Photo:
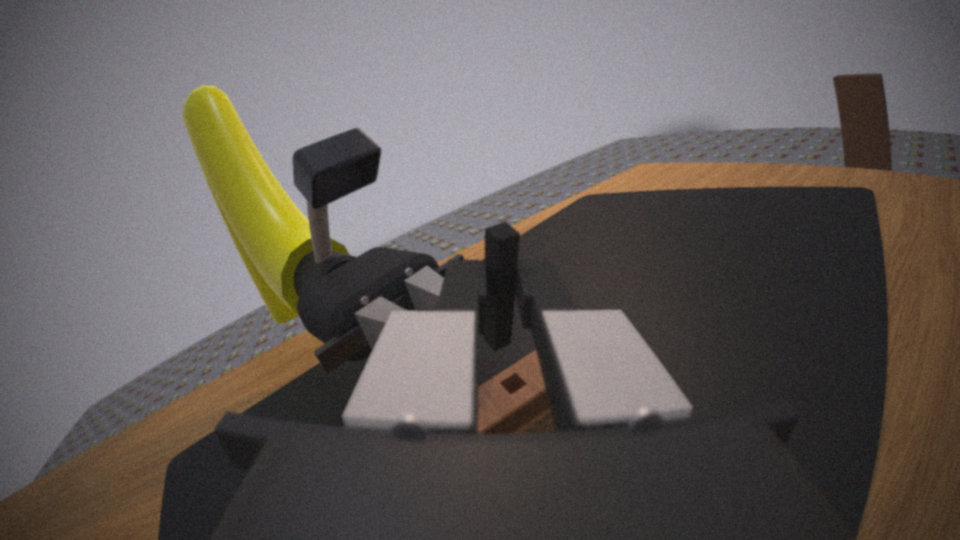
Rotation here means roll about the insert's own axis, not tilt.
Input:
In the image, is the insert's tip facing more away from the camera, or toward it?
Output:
away
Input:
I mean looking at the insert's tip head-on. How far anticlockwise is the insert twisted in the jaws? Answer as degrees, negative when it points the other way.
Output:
-31
